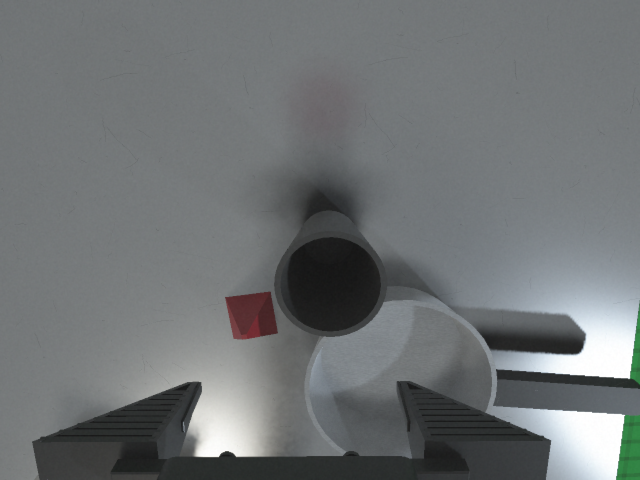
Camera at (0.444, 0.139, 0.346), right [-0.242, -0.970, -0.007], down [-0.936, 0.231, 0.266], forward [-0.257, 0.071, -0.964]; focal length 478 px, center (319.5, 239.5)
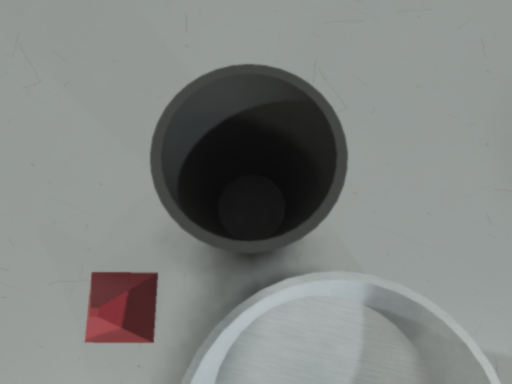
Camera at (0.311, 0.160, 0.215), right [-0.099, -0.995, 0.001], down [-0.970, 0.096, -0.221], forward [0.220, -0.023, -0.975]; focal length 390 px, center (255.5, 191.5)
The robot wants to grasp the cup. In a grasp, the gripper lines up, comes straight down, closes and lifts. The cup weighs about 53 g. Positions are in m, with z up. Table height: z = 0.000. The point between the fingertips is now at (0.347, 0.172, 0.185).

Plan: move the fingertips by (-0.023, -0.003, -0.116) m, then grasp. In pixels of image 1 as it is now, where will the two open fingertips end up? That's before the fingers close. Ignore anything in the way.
(263, 313) and (381, 312)

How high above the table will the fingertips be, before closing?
0.069 m

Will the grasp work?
No

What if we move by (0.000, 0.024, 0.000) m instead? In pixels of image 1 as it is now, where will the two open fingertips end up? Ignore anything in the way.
(142, 399) and (335, 398)
